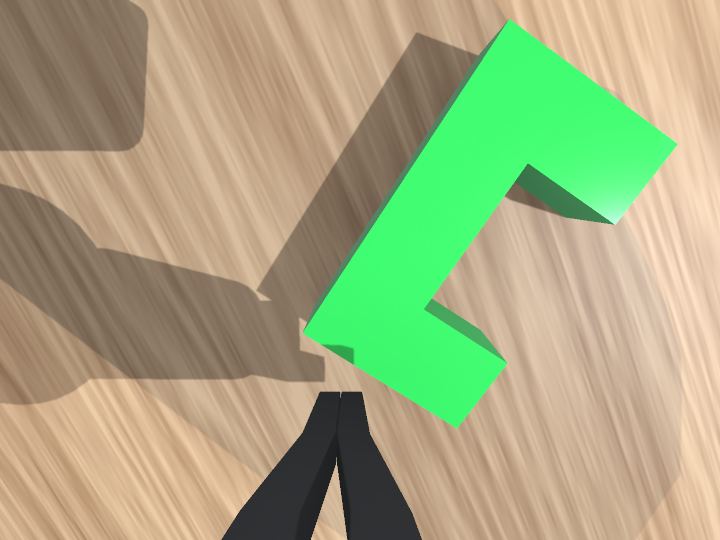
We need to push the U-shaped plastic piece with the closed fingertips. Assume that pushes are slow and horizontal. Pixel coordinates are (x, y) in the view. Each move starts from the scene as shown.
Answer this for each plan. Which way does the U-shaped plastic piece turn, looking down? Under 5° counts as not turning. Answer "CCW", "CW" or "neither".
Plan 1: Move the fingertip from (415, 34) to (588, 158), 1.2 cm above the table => CW
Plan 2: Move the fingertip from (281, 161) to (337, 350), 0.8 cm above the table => CCW
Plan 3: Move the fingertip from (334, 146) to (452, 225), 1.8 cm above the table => neither
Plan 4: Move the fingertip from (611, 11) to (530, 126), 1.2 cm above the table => neither
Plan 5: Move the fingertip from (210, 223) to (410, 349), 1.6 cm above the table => CCW
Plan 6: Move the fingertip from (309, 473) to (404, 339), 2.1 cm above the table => neither
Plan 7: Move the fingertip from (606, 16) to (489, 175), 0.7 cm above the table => neither
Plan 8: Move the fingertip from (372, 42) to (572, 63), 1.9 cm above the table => CW
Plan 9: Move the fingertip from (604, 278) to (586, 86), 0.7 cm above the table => CCW
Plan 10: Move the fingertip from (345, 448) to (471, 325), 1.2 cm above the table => CCW
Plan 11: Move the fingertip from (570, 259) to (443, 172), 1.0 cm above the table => CCW
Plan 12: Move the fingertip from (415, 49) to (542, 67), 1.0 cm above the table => CW
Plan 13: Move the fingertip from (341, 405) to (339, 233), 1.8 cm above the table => CW
